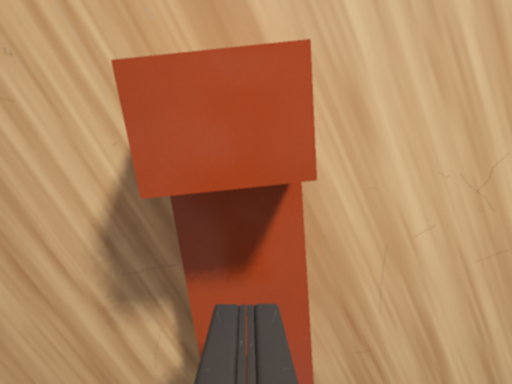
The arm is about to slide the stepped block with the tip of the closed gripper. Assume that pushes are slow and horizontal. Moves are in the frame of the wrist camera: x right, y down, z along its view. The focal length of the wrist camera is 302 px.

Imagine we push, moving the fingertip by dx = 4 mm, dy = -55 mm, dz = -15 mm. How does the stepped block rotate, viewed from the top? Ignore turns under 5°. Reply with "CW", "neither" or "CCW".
neither

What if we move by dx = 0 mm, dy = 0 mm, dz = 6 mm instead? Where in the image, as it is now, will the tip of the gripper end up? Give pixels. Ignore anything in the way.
[247, 323]

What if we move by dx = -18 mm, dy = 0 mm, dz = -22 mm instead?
[163, 373]
